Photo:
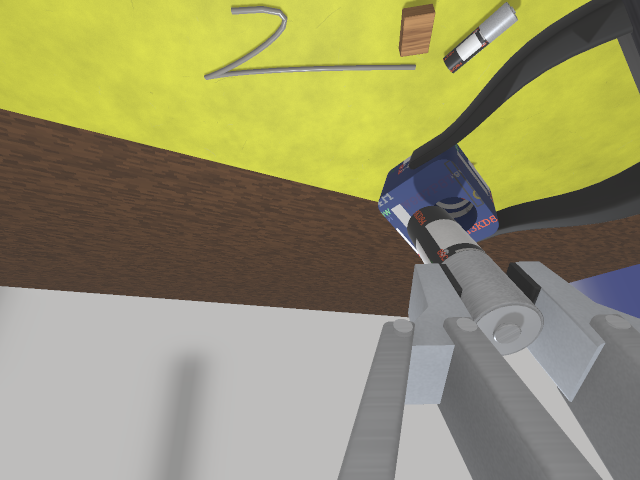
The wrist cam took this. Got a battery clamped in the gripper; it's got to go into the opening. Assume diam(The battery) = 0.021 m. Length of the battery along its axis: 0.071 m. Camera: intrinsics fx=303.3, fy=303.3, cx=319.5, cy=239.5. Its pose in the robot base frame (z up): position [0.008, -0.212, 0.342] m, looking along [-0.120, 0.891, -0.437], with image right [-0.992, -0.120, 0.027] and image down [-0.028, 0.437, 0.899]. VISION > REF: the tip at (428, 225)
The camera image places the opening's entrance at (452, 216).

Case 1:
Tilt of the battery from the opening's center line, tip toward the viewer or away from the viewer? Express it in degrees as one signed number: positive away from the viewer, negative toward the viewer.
6

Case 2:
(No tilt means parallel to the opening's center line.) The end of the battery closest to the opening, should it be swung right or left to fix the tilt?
It should be swung right.

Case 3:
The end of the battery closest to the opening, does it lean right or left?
It leans left.

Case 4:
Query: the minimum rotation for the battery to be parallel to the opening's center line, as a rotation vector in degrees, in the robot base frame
[-11, 13, 11]

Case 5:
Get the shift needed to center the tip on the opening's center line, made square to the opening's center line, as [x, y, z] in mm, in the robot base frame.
[-9.9, -3.9, 2.7]

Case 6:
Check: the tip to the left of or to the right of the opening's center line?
Left

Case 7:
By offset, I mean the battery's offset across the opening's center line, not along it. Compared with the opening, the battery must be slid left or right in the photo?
Right

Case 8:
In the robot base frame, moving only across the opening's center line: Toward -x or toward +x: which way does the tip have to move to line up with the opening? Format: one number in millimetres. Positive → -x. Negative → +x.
9.9

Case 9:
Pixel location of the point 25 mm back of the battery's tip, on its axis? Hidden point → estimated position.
(447, 251)

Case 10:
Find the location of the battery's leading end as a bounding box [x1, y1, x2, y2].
[406, 205, 450, 244]

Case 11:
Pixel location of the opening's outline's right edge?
(477, 216)

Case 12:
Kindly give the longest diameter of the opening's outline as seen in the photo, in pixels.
48

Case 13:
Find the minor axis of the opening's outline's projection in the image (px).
38

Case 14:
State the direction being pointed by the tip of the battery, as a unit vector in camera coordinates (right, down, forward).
[0.00, -0.47, 0.88]

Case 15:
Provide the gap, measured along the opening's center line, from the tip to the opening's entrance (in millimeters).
9.6

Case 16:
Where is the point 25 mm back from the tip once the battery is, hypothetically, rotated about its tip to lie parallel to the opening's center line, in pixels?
(426, 257)

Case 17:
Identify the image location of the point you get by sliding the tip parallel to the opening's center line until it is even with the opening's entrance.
(429, 215)
